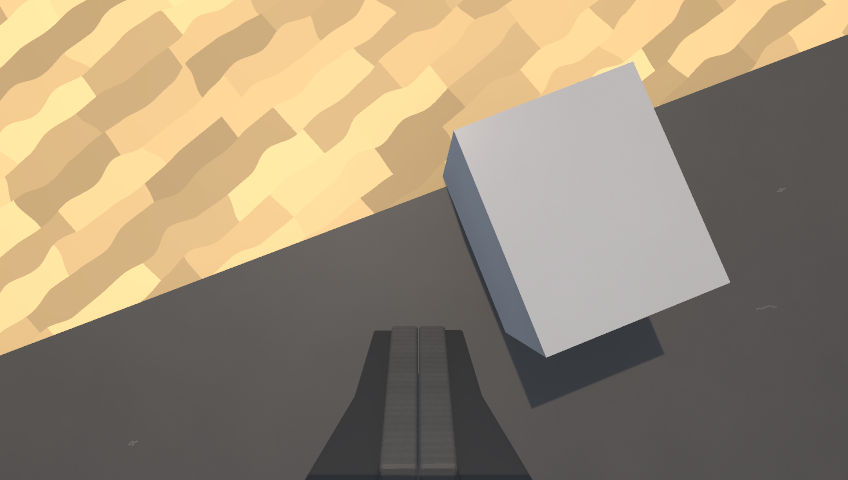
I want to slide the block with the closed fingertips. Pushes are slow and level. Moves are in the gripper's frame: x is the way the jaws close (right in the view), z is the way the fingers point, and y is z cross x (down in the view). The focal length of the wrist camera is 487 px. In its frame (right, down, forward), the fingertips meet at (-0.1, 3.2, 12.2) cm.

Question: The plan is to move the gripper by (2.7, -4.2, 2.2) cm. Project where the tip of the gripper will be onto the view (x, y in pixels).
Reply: (523, 178)

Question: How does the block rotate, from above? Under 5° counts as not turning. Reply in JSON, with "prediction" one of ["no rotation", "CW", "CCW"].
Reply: {"prediction": "CW"}

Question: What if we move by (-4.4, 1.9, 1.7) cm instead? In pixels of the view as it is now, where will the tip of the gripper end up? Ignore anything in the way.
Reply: (272, 381)
